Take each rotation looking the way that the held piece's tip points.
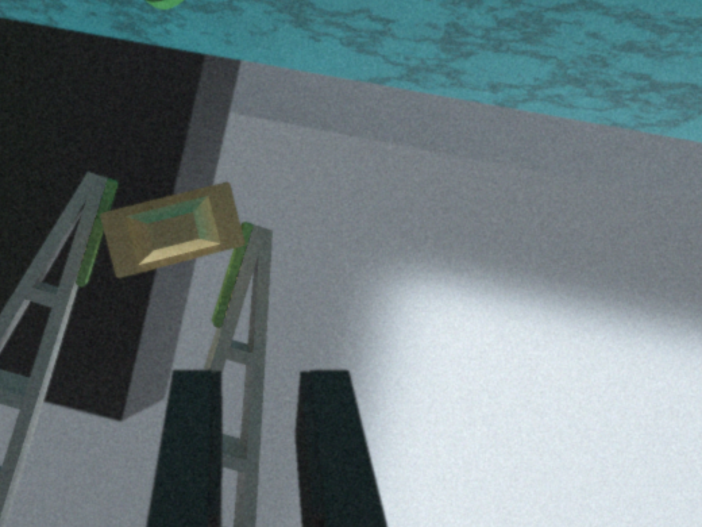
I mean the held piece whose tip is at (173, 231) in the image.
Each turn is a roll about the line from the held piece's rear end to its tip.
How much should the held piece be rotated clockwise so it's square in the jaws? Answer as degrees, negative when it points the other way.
-31.6
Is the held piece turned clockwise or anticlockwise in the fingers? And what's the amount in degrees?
31.6 deg clockwise
